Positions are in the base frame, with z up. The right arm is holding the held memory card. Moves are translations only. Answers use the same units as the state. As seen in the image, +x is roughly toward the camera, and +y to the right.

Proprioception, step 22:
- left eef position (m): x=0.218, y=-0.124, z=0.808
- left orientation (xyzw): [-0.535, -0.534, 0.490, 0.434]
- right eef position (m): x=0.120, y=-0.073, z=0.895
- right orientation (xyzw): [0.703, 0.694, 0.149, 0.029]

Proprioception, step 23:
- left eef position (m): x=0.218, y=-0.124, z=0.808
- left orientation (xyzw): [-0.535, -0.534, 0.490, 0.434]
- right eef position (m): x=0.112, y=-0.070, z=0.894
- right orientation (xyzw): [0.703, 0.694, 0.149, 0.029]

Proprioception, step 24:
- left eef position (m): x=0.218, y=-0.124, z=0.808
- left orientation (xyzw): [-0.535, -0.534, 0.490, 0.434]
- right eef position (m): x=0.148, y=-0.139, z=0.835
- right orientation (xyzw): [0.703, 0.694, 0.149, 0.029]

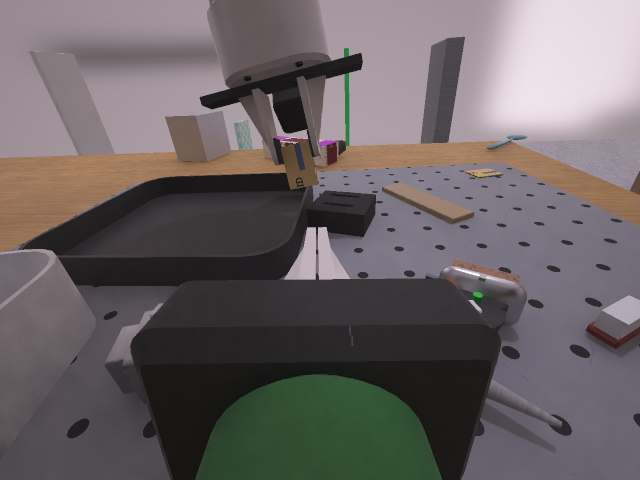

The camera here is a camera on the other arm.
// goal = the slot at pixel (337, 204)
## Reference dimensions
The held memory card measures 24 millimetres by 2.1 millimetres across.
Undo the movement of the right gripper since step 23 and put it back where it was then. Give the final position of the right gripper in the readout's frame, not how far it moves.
x=0.112, y=-0.070, z=0.894
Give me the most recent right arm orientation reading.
[0.703, 0.694, 0.149, 0.029]
